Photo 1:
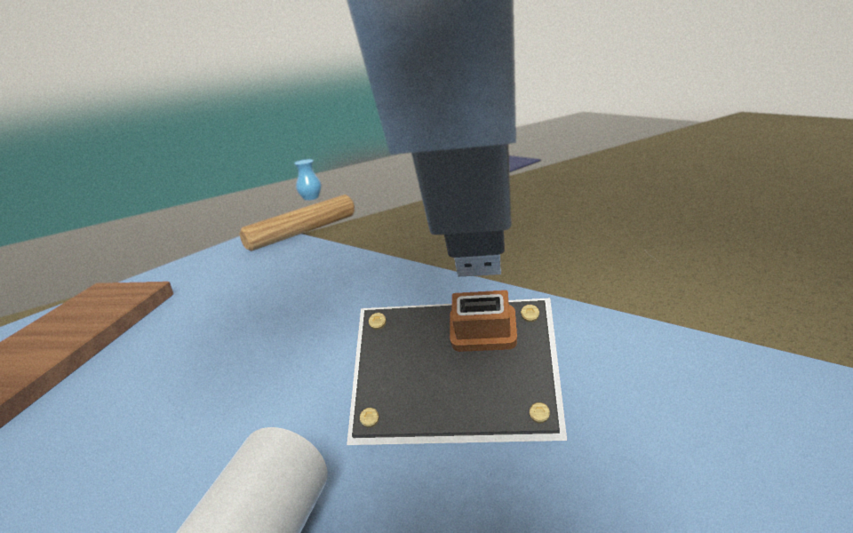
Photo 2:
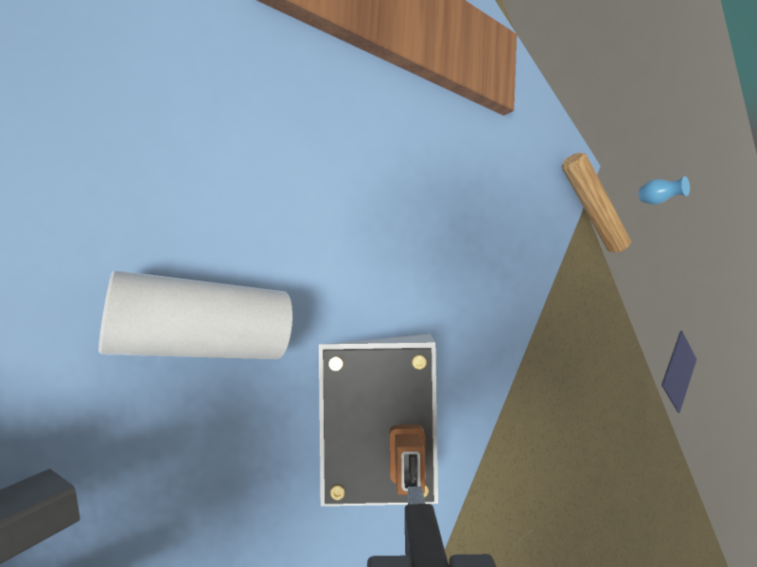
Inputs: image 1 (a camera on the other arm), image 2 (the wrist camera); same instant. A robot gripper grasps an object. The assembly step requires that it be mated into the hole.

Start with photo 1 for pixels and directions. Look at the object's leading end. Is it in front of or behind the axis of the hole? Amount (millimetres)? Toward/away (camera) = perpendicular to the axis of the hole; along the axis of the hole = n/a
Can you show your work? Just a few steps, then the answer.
Photo 1: tip at (479, 269), hole at (480, 304)
Photo 2: tip at (415, 505), hole at (410, 471)
Let g be the gap along the axis, d the offset away from photo 1's camera, and s the offset to the right in photo 1
s ≈ 1.1 mm
In photo 1 it looks 9.8 mm out along the axis: 0.51 g + 0.86 d - 0.01 s = 9.8
In photo 2 it looks -0.9 mm across the axis (right is positive): 0.99 d - 0.11 s = -0.9
Solving: g = 20.6 mm, d = -0.8 mm
Final answer: 0.8 mm in front
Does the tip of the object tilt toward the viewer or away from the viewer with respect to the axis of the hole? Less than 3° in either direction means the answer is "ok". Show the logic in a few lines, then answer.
Tip at (479, 269)
10 mm back along its center line: (476, 248)
If it were straight, that would be at (476, 248)
The difference has a component of 0.2 px toward the viewer
At about 3.06 px/mm, that's 0.2 / 3.06 = 0.1 mm
Its tail end leans asin(0.1 / 10) = 1° that way, so its tip points away from the viewer
Final answer: ok
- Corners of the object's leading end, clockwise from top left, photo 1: (457, 264), (500, 261), (501, 274), (457, 277)
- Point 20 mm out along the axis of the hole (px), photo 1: (475, 268)
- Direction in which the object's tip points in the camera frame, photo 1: [0.15, 0.55, 0.82]
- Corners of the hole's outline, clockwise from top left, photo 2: (403, 454), (417, 453), (417, 488), (404, 488)
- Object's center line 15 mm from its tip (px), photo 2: (420, 535)
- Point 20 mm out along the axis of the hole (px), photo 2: (416, 500)
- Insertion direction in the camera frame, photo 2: [-0.01, 0.02, 1.00]
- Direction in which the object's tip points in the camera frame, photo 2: [0.00, 0.02, 1.00]
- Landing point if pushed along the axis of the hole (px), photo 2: (409, 474)
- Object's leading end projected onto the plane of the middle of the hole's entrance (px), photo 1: (483, 306)
